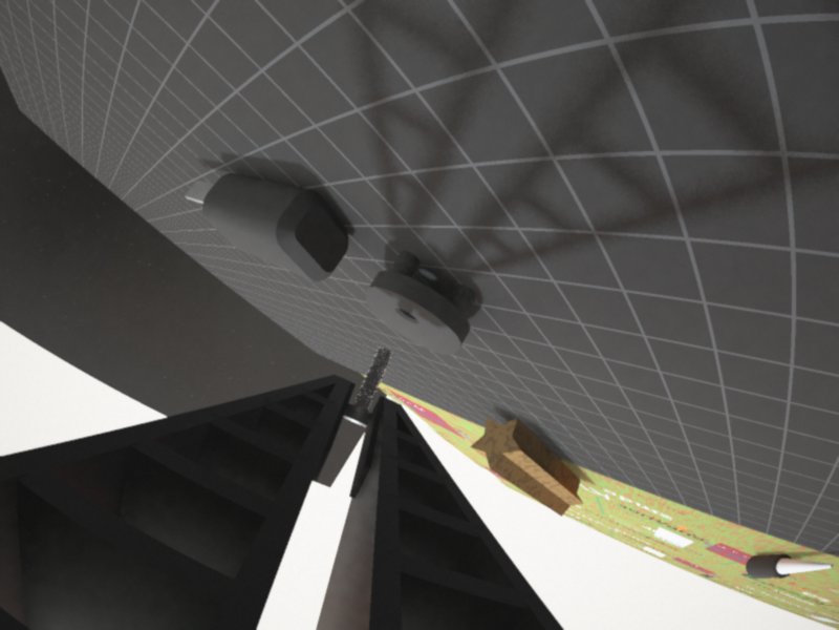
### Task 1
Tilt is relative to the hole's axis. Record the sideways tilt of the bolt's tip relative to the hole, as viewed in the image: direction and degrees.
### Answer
Left, 8°
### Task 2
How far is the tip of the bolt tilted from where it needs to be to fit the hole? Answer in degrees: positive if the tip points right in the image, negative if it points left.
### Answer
-8°
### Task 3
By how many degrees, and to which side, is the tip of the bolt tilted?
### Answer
8° to the left
